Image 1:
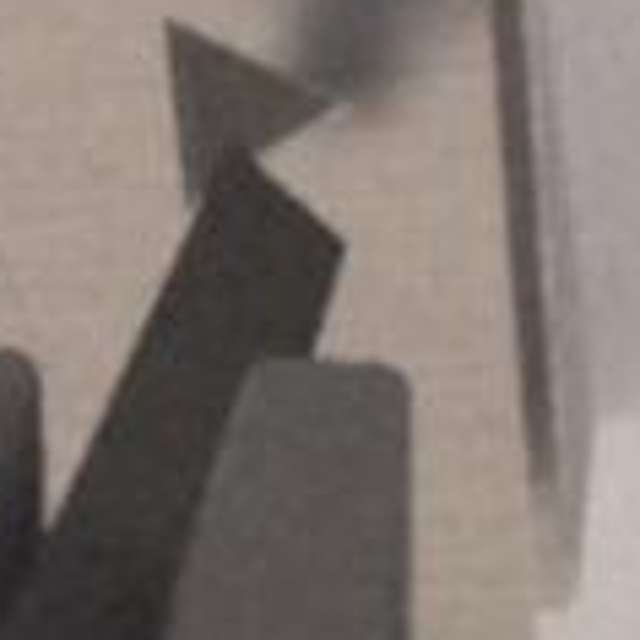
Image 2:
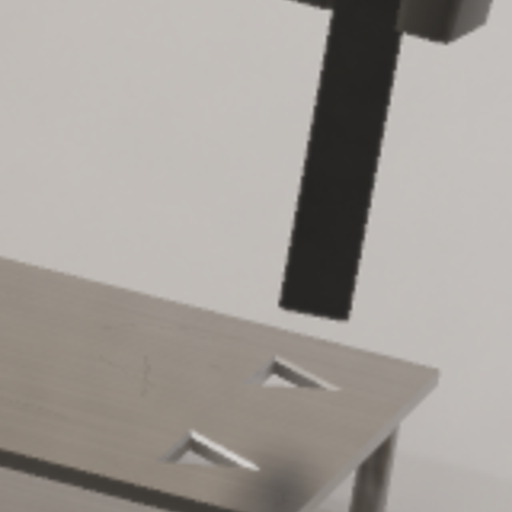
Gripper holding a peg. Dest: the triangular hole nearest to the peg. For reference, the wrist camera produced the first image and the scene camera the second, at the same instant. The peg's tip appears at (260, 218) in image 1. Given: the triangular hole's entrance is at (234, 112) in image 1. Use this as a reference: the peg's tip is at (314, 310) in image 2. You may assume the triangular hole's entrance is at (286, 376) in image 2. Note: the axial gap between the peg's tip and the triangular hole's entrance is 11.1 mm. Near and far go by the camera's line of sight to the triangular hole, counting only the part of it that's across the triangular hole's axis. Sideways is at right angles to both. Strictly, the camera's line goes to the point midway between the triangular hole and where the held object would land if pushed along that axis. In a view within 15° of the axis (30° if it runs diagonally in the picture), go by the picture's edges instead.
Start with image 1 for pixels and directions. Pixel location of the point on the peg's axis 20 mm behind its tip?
(205, 354)
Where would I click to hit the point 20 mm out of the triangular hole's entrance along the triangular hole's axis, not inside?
(174, 227)
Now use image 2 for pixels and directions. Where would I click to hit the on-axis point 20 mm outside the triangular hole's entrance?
(309, 236)
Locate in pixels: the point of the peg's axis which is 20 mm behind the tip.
(340, 169)
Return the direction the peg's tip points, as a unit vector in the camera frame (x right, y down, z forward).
[-0.19, 0.93, 0.32]
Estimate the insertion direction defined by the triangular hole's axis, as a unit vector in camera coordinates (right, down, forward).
[-0.17, 0.93, 0.31]
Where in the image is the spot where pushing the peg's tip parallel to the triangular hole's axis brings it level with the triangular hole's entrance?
(301, 388)
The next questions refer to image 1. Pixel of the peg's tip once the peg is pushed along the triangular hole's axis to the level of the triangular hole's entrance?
(288, 155)
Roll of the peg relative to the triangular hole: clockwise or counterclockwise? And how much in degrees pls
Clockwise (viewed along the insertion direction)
17° clockwise
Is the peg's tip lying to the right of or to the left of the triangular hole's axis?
Right
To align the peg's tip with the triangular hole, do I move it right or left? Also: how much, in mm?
4.3 mm left
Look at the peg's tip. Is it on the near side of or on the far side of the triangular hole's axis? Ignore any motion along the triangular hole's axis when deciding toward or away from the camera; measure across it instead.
Far side
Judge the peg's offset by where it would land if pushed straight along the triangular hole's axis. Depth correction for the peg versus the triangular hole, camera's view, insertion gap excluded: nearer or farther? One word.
nearer
